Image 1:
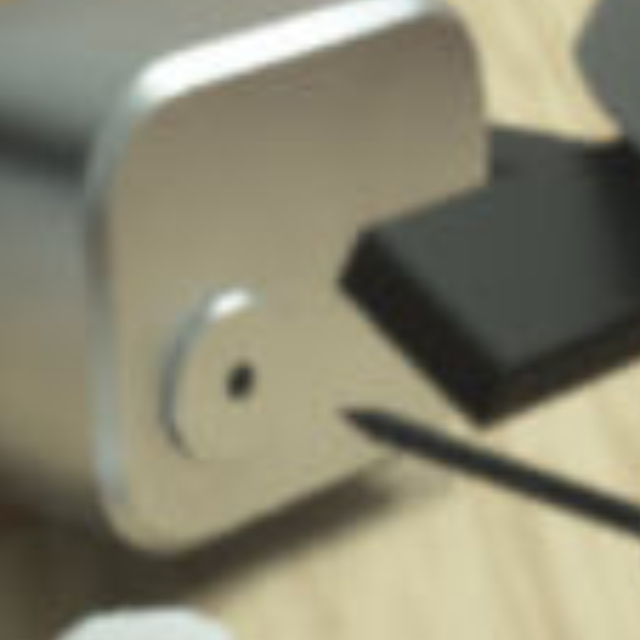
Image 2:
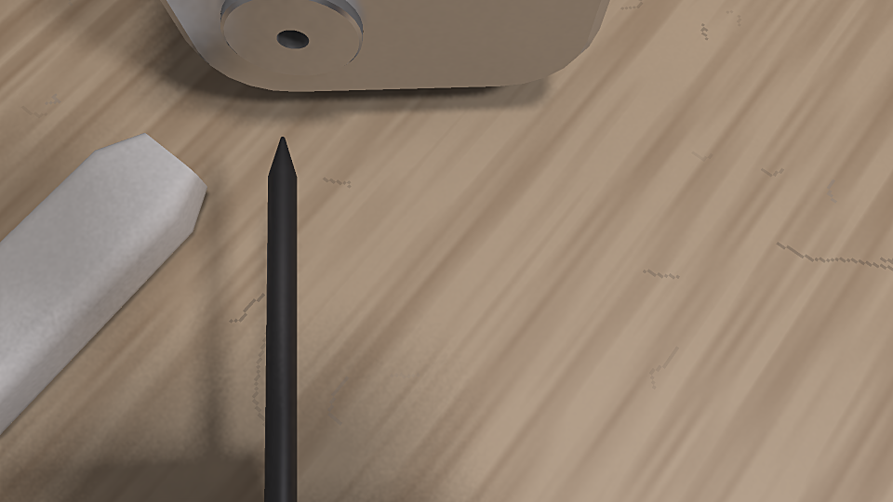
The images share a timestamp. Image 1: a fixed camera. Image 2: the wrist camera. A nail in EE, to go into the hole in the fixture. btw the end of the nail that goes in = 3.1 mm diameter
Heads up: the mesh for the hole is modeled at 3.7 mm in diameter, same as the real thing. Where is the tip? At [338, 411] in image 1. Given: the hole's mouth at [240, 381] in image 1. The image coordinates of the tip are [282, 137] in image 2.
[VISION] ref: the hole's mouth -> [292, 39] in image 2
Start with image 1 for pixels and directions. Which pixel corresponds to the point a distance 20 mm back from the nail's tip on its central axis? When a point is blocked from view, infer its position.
[509, 474]
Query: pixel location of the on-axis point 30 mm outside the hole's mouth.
[485, 461]
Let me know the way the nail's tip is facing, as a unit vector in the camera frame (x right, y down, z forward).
[-0.81, -0.23, 0.54]
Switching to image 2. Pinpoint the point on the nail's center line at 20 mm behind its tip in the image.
[281, 317]
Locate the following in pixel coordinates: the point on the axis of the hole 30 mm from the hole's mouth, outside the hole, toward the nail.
[282, 289]
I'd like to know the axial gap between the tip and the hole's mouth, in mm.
12.9
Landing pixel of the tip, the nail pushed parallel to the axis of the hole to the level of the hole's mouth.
[287, 36]
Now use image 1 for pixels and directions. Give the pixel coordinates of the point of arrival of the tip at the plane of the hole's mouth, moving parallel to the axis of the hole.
[236, 377]
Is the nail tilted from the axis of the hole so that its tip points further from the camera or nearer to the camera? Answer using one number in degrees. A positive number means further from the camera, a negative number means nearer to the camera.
-3
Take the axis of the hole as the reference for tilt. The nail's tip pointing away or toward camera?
toward
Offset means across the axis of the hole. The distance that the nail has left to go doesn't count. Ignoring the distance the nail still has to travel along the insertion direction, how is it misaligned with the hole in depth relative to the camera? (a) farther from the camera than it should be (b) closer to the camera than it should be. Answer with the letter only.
b
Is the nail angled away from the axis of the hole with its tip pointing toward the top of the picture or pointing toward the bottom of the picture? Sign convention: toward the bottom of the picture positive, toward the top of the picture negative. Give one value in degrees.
-2
